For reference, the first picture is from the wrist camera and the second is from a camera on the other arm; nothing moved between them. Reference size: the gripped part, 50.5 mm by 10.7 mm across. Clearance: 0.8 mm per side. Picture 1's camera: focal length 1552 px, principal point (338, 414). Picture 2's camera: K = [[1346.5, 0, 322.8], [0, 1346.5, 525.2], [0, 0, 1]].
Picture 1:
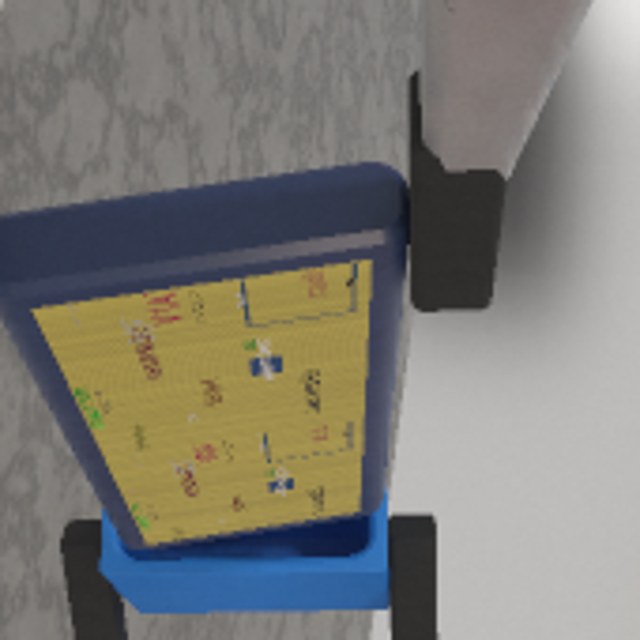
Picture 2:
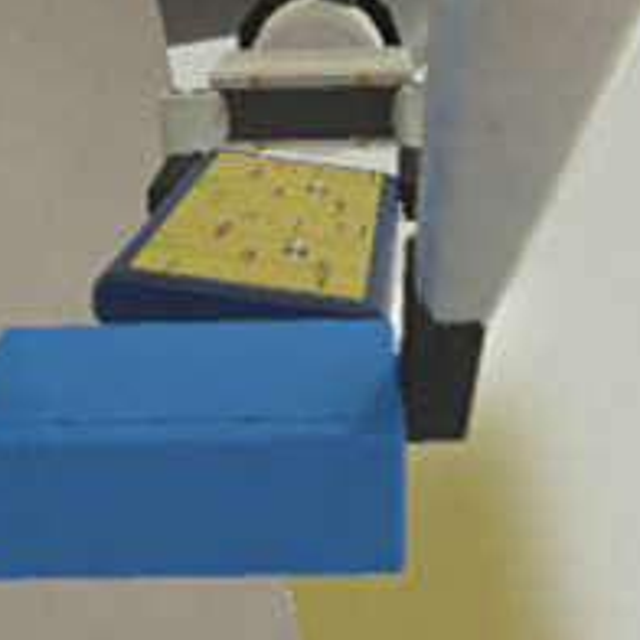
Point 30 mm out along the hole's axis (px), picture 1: (226, 491)
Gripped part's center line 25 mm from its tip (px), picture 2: (256, 282)
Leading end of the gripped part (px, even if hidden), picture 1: (250, 507)
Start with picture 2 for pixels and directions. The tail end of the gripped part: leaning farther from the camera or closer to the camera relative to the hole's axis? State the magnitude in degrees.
1° farther
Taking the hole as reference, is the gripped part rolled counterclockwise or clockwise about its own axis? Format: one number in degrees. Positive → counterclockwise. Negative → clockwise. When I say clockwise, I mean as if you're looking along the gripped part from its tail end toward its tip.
9
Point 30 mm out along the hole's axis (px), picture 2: (219, 321)
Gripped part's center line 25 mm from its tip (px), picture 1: (243, 469)
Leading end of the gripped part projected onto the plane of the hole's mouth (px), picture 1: (262, 535)
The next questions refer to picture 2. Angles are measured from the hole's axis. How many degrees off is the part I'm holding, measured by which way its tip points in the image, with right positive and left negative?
-3°
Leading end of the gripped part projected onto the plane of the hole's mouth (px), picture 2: (227, 370)
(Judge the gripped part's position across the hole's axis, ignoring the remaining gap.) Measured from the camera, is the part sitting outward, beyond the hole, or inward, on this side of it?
Inward
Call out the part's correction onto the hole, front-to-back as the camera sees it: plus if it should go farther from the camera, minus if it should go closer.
+3 mm
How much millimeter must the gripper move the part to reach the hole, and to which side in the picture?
3 mm to the left
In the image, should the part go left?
Yes
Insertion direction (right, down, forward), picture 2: [-0.02, 0.44, -0.90]
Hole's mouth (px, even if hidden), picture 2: (201, 382)
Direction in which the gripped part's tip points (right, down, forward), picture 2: [-0.07, 0.42, -0.90]
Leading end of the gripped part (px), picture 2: (239, 321)
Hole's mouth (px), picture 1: (243, 528)
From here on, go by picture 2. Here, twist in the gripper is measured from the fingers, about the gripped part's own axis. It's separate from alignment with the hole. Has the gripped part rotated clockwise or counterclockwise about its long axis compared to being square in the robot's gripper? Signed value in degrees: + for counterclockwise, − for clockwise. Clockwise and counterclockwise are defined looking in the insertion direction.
9
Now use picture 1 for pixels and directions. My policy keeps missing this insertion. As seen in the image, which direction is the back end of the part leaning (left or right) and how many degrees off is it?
Right, 3 degrees
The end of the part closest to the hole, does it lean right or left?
It leans left.
